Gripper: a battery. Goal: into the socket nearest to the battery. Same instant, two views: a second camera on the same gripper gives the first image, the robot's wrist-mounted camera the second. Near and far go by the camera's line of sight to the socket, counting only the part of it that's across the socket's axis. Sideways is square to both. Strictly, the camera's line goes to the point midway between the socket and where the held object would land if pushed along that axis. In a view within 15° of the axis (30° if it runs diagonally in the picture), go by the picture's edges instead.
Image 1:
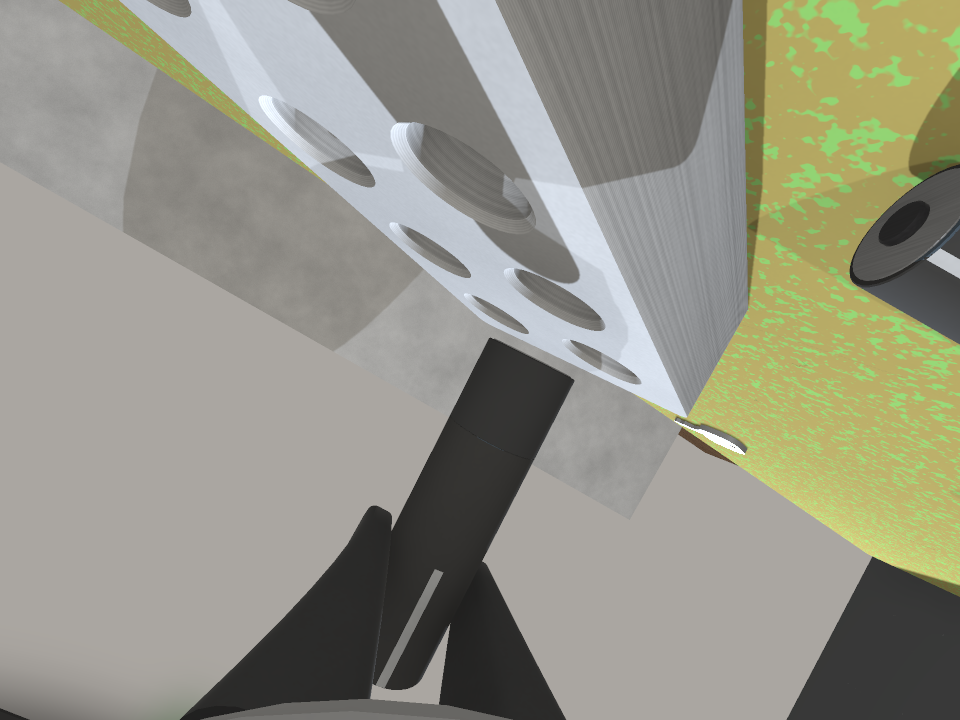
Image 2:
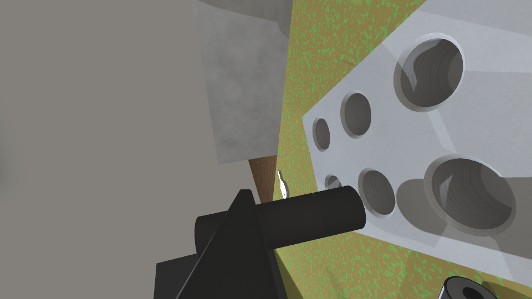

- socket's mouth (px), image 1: (553, 300)
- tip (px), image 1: (532, 357)
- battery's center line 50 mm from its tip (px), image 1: (415, 585)
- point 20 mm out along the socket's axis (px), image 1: (502, 386)
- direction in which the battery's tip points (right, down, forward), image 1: [0.45, -0.89, -0.03]
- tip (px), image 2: (354, 206)
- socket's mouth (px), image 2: (374, 192)
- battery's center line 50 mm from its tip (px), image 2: (238, 232)
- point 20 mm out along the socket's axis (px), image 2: (334, 202)
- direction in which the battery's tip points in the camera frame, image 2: [0.98, -0.18, 0.10]
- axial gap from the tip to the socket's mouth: 12 mm
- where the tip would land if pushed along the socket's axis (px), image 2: (378, 200)
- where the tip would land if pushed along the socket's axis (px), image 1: (564, 302)
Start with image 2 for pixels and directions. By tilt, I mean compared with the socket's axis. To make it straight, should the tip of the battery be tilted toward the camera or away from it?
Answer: The tip should be tilted 6.8° away from the camera.
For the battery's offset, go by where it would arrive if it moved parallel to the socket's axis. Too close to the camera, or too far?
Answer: Too close.
